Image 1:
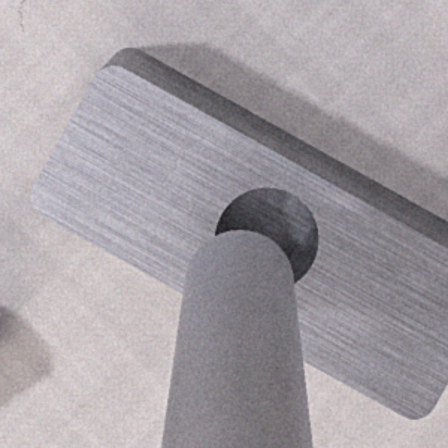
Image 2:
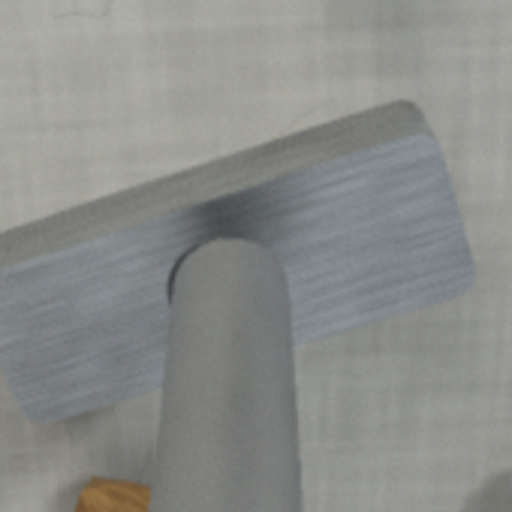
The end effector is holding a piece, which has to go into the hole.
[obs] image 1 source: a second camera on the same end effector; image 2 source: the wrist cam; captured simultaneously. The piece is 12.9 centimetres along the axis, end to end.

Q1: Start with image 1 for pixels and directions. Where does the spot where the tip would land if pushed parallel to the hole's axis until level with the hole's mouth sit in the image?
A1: [242, 255]

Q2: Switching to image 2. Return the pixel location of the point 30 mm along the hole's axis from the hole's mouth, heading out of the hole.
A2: [228, 369]

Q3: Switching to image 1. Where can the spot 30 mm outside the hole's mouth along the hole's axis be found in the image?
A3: [264, 310]

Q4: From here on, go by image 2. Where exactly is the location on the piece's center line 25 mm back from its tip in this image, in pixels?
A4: [229, 363]

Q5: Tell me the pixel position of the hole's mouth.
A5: [223, 289]

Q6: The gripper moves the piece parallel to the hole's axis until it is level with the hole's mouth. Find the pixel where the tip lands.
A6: [228, 260]

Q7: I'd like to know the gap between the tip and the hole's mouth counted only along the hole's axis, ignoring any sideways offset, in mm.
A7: 12.9

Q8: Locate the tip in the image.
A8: [231, 291]

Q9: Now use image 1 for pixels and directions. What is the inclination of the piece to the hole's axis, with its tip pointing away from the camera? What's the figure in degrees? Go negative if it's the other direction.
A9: -1

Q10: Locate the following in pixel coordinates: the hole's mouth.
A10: [266, 239]

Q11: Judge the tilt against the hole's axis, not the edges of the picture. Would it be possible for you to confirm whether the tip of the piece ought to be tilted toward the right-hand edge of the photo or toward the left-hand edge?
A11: It ought to be tilted toward the right-hand edge.

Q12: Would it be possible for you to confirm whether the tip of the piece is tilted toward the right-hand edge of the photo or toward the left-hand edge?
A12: It is tilted toward the left-hand edge.

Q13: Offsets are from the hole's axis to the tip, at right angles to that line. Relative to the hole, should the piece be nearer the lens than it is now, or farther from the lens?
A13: Nearer

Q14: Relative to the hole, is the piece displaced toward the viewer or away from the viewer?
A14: Away from the viewer

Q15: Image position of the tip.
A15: [239, 284]

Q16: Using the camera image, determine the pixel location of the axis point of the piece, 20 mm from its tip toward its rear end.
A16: [238, 341]

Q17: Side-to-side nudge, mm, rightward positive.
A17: 4.7 mm

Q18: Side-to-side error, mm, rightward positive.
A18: -4.7 mm

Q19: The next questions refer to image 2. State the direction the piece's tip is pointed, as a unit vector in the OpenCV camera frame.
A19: [0.12, -0.50, 0.86]
